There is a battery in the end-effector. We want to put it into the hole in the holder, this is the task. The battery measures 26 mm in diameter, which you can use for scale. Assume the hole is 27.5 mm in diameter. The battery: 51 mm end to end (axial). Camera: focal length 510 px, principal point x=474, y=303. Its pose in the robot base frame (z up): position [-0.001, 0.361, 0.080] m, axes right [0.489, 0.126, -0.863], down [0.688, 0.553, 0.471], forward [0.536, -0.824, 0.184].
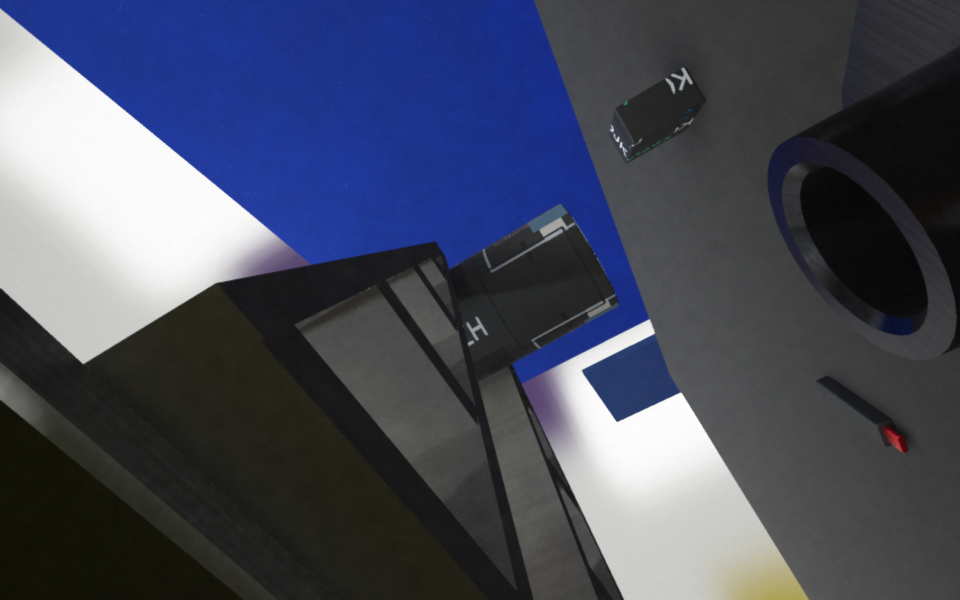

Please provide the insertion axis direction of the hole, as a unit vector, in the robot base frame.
[0.00, 0.00, -1.00]

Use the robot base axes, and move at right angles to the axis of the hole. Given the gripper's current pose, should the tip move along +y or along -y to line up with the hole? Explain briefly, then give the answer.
Move down in the image ≈ 21.0 mm, along [0.77, 0.64, 0.00]
Move farther from the camera ≈ -22.3 mm, along [0.64, -0.77, 0.00]
y: 21.0 × 0.64 + -22.3 × -0.77 = 30.6 mm
=> +y

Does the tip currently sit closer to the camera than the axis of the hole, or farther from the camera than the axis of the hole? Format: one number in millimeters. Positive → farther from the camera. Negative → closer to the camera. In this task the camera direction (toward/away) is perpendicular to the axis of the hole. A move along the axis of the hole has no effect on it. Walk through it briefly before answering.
Tip at x=590, y=253, hole at x=844, y=249
Gap along the axis ≈ 34.2 mm
Pushed straight in, it lands at x=737, y=174
Its miss has a component of 51.4 px farther from the camera
Scale that way ≈ 2.3 px/mm
Offset = 51.4 / 2.3 = 22.3 mm
=> 22.3

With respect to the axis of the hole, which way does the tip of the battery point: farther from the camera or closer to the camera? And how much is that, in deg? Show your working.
Tip at x=590, y=253
30 mm back along its center line: x=474, y=319
If it were straight, that would be at x=473, y=317
The difference has a component of 0.3 px closer to the camera
At about 0.93 px/mm, that's 0.3 / 0.93 = 0.3 mm
Its back end leans asin(0.3 / 30) = 1° that way, so its tip points farther from the camera
=> farther, 1 degree

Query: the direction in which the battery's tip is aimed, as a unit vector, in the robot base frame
[-0.01, -0.02, -1.00]

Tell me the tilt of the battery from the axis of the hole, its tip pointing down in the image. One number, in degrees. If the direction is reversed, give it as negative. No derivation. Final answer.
-1

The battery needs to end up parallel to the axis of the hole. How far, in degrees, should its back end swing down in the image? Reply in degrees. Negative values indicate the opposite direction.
-1

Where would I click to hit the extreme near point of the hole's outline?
x=894, y=237

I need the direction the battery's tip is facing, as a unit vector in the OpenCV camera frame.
[0.85, -0.49, -0.17]

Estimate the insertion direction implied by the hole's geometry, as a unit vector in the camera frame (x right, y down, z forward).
[0.86, -0.47, -0.18]

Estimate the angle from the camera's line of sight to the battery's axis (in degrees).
86 degrees
